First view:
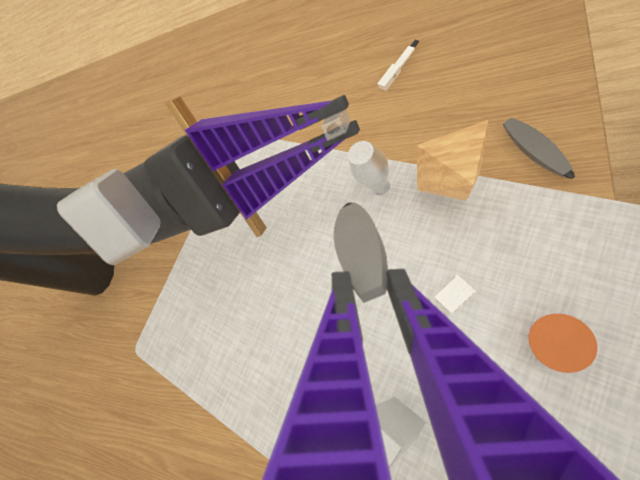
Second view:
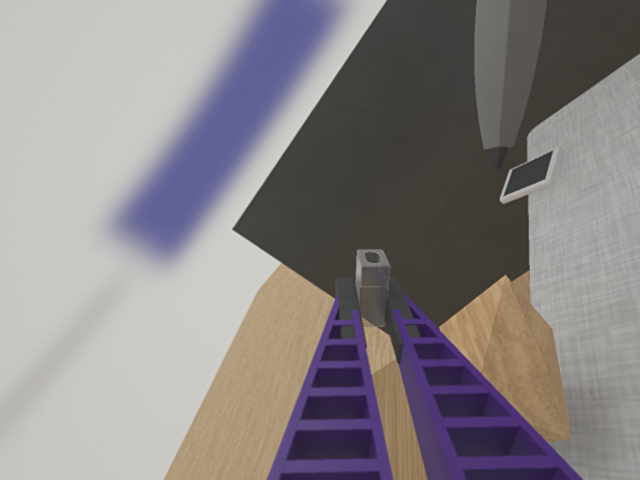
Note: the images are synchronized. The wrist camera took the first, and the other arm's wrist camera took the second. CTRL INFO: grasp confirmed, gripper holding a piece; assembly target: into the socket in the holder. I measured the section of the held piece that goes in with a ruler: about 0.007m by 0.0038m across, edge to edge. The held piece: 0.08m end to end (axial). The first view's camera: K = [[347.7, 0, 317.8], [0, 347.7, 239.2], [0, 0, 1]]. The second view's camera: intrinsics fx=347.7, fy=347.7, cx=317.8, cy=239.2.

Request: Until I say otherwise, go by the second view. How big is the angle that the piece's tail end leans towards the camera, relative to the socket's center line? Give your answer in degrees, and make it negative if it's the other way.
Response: -13

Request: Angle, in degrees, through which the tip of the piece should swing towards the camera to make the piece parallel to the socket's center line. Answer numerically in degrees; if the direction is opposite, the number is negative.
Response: -13

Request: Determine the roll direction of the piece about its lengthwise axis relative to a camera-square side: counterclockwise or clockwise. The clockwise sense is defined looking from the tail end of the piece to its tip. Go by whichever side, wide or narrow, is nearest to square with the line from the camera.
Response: Counterclockwise

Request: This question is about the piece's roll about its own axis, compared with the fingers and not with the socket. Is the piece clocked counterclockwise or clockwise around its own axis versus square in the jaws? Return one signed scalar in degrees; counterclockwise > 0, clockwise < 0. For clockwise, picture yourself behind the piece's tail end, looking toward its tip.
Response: 25

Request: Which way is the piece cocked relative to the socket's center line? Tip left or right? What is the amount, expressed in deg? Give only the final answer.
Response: 5 degrees right
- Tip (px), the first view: x=347, y=204
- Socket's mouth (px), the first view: x=333, y=129
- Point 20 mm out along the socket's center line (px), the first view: x=327, y=141
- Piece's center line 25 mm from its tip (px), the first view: x=353, y=224
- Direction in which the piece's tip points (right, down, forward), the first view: [-0.03, -0.48, 0.88]
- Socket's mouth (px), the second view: x=372, y=257
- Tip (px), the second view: x=496, y=169
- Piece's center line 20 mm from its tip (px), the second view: x=501, y=97
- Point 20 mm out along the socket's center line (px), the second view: x=376, y=198
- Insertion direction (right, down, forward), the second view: [0.01, 0.92, 0.40]
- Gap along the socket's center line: 29 mm
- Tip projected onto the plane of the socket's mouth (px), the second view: x=478, y=259
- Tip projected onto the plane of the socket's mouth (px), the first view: x=353, y=181
